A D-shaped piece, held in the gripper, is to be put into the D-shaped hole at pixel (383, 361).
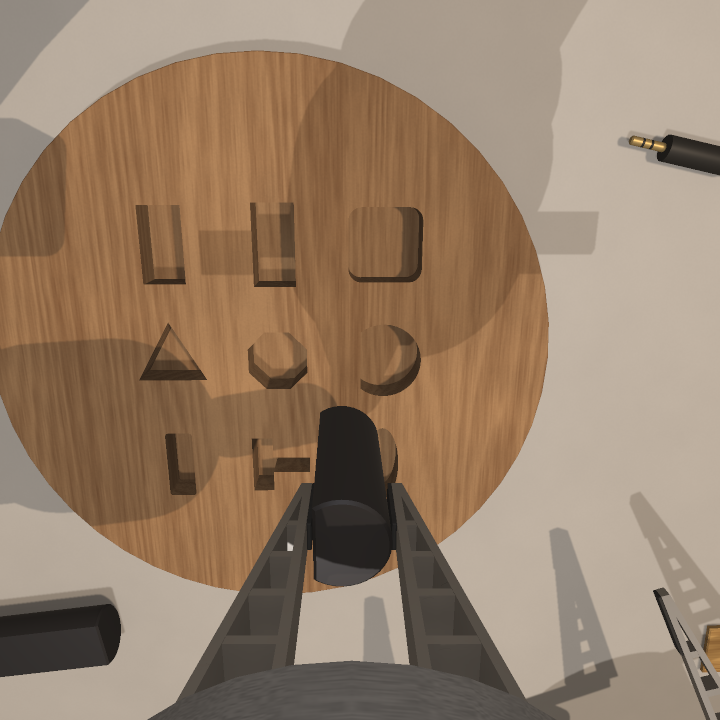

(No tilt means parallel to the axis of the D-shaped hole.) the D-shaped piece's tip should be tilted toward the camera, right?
no

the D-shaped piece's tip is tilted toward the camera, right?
yes

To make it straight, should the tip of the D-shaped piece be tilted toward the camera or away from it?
The tip should be tilted 2° away from the camera.

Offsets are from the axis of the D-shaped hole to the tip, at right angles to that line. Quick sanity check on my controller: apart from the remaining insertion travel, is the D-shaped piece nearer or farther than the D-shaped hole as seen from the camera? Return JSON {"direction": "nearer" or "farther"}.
{"direction": "farther"}

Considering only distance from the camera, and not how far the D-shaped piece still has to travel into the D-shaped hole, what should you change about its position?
Move it closer to the camera

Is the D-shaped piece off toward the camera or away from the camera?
away from the camera

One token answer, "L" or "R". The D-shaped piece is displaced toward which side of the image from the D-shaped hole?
L

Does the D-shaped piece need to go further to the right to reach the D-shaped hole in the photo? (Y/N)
Y
